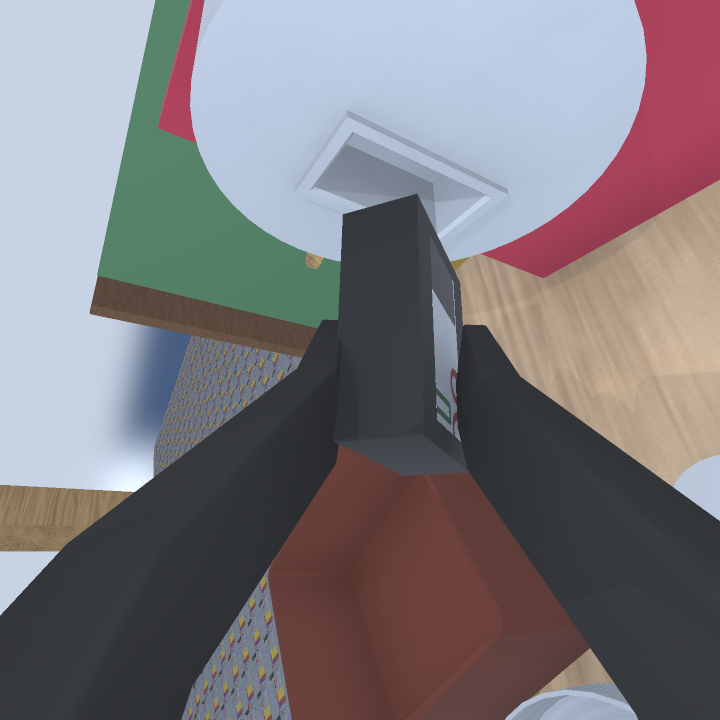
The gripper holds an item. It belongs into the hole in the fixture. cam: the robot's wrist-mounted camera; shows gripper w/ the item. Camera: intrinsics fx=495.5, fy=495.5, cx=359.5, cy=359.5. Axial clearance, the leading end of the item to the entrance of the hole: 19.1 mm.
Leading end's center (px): [407, 250]
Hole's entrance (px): [401, 194]
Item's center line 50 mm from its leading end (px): [410, 443]
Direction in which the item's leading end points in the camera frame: [0.02, -0.92, 0.39]
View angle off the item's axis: 54.9°
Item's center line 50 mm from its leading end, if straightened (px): [417, 444]
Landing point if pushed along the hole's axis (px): [404, 191]
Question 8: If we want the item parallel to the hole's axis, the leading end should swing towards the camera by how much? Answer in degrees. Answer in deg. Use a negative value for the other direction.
1.1
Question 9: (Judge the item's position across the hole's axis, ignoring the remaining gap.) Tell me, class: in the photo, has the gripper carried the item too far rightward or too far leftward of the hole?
It has carried it too far rightward.
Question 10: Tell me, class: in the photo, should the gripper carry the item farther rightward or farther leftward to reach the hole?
It should carry it farther leftward.
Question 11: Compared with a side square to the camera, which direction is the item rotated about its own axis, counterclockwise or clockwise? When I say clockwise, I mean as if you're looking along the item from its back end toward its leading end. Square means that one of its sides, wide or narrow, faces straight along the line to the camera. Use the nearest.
Counterclockwise
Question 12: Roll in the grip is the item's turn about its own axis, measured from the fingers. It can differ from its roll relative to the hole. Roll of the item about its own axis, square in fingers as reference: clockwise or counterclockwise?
Counterclockwise
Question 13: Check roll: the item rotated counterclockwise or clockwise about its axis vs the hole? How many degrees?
Clockwise, 35.0°
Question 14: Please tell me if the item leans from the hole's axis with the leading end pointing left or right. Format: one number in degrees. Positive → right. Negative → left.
1.5
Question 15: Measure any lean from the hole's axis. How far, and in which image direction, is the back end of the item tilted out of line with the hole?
1.5° to the left
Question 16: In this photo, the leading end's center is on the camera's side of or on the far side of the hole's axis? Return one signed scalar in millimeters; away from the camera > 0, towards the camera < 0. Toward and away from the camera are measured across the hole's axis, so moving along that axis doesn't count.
-1
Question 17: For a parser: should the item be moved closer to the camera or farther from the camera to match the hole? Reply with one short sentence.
It should be moved farther from the camera.
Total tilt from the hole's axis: 1.9°
